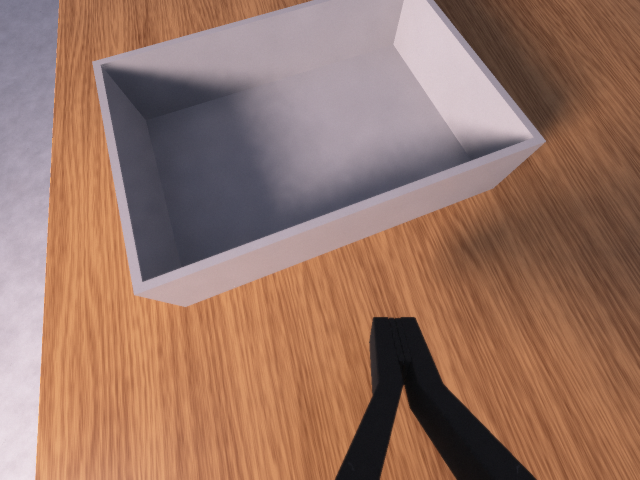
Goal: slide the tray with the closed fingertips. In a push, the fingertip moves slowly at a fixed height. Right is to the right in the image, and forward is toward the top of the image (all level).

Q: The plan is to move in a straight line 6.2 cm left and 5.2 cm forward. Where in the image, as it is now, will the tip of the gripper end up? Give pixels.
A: (248, 214)

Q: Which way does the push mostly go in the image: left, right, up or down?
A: left

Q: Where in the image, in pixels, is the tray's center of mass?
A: (306, 138)

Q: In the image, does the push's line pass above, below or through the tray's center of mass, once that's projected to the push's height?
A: Below it

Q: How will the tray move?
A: It slides, and turns clockwise by about 15° (seen from above).

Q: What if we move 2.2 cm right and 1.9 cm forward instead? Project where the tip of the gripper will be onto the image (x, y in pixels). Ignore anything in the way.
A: (439, 284)
